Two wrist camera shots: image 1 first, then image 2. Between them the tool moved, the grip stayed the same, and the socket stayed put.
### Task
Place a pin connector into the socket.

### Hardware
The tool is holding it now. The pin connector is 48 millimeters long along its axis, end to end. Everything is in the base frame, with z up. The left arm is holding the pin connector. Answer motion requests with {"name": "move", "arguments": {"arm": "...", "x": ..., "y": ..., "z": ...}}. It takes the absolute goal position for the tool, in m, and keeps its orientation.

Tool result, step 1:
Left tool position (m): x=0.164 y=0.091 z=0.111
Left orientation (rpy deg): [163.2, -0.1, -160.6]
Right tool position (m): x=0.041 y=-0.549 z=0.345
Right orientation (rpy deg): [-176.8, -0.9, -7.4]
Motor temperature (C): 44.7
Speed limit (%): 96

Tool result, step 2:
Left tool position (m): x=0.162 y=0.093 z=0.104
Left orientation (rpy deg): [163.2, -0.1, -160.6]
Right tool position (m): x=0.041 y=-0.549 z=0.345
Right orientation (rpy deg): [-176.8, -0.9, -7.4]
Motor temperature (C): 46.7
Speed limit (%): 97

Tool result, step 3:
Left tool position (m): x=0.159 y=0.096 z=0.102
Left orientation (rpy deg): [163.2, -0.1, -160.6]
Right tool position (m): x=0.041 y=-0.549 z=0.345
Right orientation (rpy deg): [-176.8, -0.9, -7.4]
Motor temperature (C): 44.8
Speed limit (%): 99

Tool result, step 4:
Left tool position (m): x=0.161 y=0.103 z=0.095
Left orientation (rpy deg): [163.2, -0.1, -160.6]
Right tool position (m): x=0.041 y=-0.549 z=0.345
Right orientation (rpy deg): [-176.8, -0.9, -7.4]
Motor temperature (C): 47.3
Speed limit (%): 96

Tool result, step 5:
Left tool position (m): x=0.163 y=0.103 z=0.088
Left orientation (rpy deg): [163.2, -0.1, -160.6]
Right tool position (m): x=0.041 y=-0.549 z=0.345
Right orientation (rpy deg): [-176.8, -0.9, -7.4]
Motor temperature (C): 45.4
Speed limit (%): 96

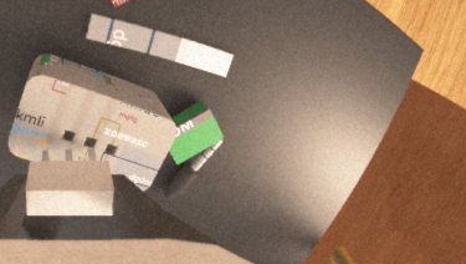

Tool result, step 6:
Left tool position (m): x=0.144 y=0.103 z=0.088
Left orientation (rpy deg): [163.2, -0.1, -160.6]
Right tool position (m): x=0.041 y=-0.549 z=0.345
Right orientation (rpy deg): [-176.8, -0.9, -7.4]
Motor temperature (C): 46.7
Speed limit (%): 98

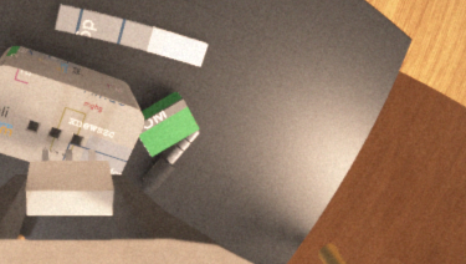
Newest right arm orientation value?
[-176.8, -0.9, -7.4]
